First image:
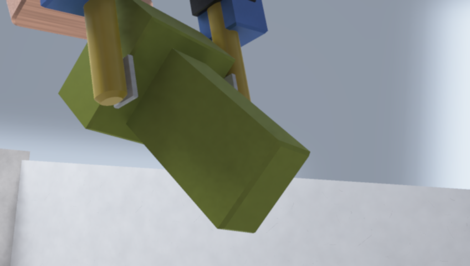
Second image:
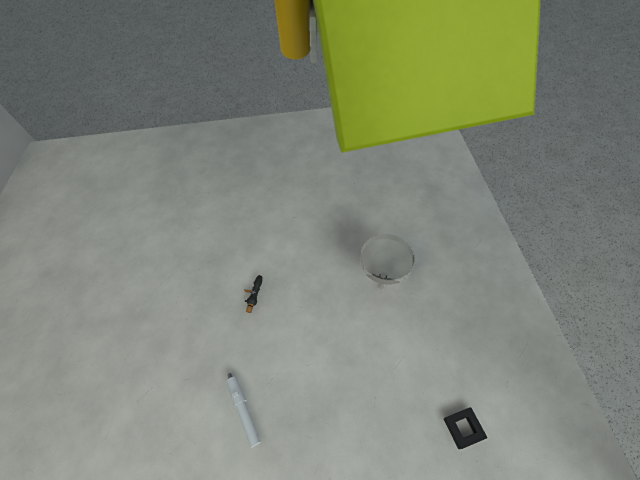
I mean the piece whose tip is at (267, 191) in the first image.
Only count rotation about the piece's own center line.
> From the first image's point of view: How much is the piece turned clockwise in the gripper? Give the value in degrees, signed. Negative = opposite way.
11
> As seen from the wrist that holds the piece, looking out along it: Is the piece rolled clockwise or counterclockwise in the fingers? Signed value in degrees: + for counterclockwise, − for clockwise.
11
